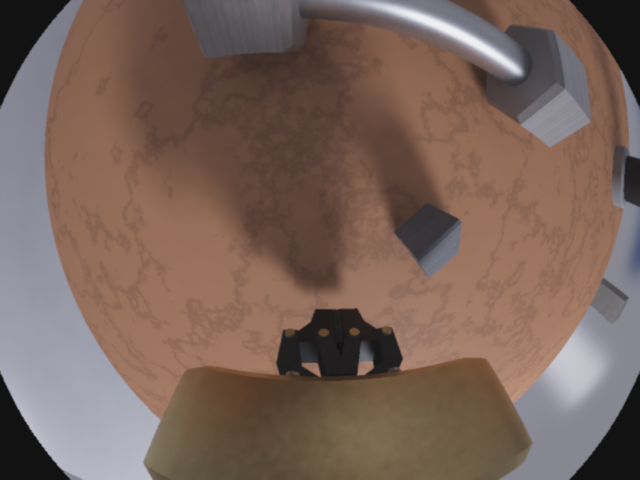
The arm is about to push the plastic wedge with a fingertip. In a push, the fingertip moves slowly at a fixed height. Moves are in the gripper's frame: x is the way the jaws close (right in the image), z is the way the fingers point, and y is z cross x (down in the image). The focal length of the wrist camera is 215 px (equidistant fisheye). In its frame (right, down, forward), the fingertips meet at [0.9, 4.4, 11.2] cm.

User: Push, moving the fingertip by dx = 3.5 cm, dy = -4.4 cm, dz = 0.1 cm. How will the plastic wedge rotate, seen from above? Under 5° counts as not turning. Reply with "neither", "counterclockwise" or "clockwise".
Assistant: clockwise
